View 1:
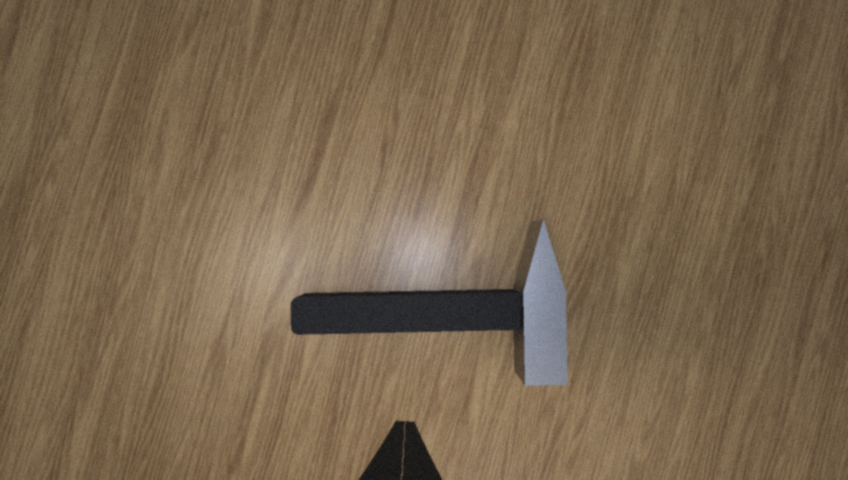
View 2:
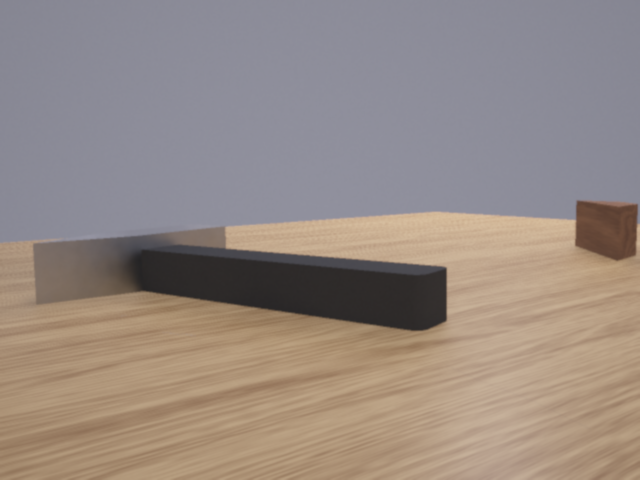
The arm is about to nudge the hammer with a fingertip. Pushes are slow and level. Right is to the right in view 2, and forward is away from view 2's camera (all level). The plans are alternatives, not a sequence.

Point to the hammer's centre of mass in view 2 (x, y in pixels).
[158, 259]

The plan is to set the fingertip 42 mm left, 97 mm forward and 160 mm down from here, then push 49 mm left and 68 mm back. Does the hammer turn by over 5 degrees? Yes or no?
No

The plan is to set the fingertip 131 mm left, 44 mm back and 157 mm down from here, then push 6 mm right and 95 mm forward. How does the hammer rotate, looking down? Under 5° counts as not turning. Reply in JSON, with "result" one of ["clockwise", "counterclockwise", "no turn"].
{"result": "clockwise"}

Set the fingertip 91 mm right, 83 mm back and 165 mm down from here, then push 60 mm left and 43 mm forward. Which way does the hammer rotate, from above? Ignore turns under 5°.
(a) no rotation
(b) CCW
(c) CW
a

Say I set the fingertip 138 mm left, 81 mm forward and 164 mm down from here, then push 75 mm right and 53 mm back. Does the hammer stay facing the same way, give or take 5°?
Yes.

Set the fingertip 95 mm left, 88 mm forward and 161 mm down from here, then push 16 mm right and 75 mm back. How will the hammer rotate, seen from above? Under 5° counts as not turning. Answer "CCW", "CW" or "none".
none

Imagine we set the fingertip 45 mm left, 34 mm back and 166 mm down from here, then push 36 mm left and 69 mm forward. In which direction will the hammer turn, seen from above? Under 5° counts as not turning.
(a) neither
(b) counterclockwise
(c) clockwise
b

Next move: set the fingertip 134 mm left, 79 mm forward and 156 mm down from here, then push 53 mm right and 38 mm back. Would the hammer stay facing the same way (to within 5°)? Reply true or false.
true

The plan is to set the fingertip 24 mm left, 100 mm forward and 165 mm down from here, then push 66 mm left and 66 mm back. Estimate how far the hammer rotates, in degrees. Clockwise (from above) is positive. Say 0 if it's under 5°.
0
